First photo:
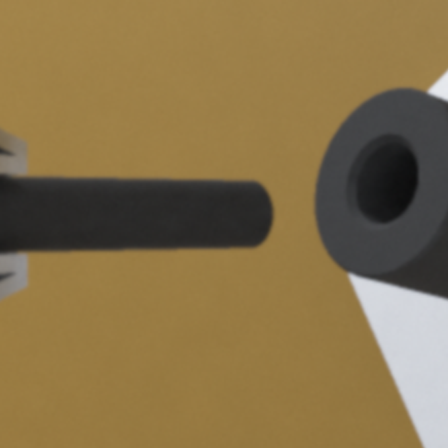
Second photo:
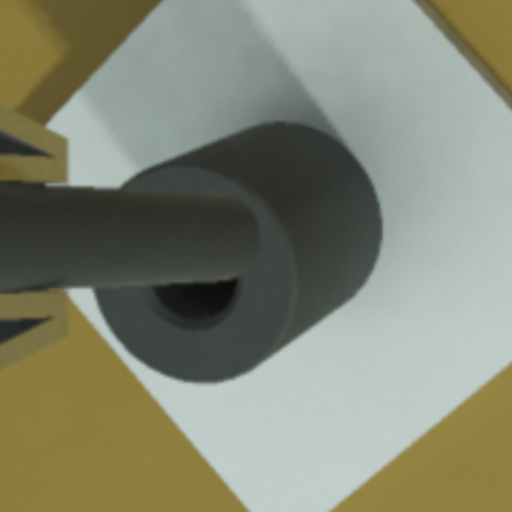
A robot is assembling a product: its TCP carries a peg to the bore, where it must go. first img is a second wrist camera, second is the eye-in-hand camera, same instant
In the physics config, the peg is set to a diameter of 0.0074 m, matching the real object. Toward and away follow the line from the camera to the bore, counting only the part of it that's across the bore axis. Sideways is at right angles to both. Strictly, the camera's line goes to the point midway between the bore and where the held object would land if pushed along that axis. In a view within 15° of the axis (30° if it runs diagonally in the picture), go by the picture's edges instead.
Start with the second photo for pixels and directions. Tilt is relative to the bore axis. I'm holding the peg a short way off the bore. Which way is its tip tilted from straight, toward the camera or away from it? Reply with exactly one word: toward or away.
away

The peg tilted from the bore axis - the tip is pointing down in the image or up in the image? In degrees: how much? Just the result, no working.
10° down

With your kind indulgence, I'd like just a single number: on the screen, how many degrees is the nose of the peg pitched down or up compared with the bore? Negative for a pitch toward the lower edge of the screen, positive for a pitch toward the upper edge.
-10°

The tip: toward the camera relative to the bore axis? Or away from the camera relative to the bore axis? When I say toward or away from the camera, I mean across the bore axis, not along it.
Toward

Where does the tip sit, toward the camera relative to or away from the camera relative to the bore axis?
Toward

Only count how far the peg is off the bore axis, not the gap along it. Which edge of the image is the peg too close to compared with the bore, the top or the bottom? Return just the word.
top

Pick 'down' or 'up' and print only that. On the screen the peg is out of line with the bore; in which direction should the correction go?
down
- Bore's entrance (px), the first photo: (381, 181)
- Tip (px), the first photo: (254, 214)
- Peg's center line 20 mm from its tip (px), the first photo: (101, 214)
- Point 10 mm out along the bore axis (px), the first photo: (315, 160)
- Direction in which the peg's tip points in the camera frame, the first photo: [0.84, 0.00, 0.55]
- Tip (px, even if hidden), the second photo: (221, 237)
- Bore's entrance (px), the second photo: (188, 274)
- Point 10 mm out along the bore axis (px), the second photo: (142, 300)
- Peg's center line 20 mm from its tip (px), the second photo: (118, 237)
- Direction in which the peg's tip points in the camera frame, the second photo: [0.42, 0.00, 0.91]
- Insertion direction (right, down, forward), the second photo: [0.42, -0.21, 0.88]
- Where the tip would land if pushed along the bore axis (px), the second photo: (265, 214)
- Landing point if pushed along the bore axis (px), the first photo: (321, 232)

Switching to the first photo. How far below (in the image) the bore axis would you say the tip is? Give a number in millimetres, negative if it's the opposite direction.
7.3

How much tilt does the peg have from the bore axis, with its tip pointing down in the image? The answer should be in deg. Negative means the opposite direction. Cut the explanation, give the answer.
-12
